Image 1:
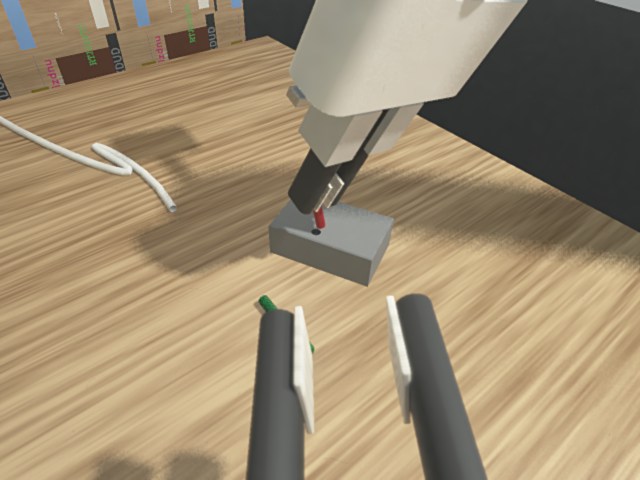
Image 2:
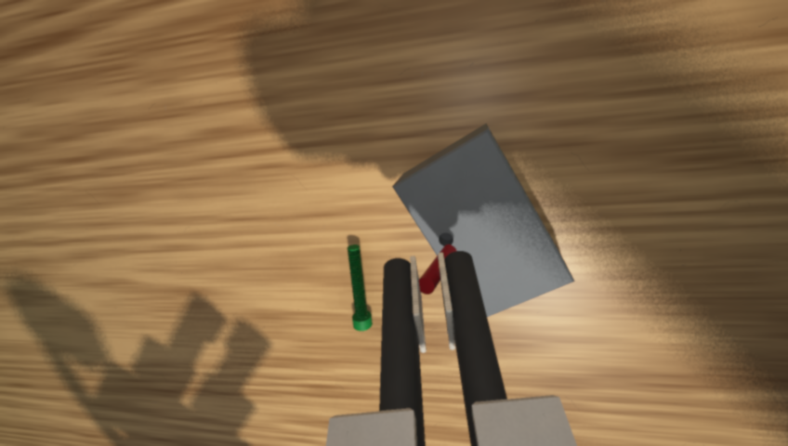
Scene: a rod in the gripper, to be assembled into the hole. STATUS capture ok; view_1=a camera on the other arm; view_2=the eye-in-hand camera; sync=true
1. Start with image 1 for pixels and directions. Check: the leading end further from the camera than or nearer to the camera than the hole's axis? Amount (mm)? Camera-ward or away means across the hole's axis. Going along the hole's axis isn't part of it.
1 mm nearer
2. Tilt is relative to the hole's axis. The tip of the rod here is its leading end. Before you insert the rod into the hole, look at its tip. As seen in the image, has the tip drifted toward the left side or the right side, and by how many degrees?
The right side, 10 degrees
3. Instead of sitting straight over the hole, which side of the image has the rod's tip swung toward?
Right
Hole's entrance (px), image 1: [316, 232]
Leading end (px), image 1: [320, 225]
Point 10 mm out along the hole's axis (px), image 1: [316, 221]
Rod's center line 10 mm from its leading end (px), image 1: [318, 215]
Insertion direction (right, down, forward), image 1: [-0.03, 0.73, 0.68]
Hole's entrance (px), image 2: [446, 239]
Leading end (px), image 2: [449, 251]
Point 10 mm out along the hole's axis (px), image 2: [444, 248]
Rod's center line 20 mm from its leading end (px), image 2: [436, 270]
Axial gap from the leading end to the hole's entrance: 8 mm
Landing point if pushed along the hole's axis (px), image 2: [450, 244]
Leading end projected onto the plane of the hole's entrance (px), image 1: [320, 232]
